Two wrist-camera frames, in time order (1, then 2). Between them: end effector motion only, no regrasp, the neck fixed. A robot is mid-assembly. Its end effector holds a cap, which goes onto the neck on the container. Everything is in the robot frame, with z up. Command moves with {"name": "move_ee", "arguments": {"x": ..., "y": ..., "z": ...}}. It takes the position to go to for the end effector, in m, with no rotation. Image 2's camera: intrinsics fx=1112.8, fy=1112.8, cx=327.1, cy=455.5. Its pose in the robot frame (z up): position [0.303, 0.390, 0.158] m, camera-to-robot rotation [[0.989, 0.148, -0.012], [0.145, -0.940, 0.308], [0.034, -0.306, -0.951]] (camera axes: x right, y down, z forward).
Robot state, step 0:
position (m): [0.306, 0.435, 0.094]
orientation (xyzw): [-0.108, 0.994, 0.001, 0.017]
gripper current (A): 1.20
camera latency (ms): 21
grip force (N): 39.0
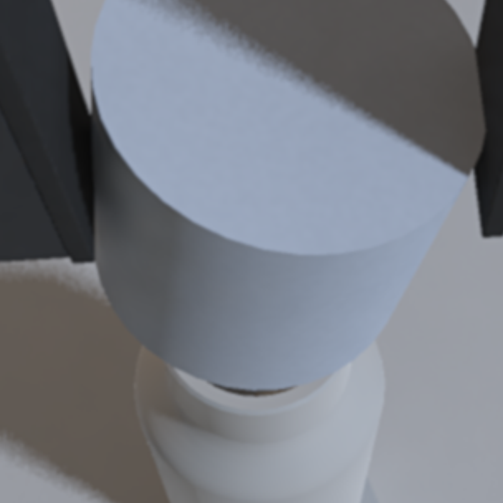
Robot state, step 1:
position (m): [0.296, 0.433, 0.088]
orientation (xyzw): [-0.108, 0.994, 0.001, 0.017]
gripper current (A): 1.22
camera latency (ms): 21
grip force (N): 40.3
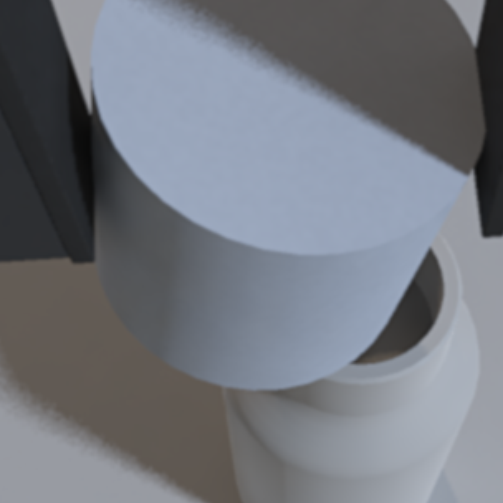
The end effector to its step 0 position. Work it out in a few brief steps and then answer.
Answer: Now at [0.296, 0.433, 0.088]
Move by [0.010, 0.002, 0.006]
x: 0.296 + 0.010 = 0.306
y: 0.433 + 0.002 = 0.435
z: 0.088 + 0.006 = 0.094
Final answer: {"name": "move_ee", "arguments": {"x": 0.306, "y": 0.435, "z": 0.094}}
